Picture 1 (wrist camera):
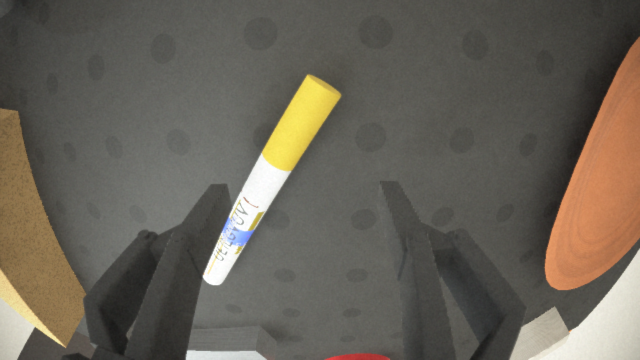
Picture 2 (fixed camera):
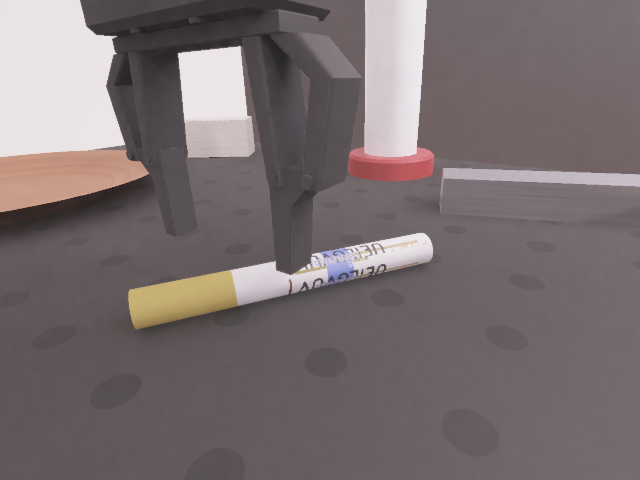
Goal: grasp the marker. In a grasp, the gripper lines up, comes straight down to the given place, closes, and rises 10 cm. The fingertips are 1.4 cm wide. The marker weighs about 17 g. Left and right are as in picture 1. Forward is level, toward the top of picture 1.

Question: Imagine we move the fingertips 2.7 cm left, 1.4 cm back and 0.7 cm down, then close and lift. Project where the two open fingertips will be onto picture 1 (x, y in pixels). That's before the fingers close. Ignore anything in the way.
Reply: (191, 210) and (316, 210)

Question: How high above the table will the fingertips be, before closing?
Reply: 1.4 cm

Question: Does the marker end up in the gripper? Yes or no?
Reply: No

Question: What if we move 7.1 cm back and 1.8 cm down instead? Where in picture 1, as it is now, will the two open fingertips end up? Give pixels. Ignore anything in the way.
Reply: (258, 270) and (359, 270)

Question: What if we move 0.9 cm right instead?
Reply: (249, 197) and (398, 194)

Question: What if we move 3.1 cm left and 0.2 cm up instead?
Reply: (171, 197) and (307, 197)
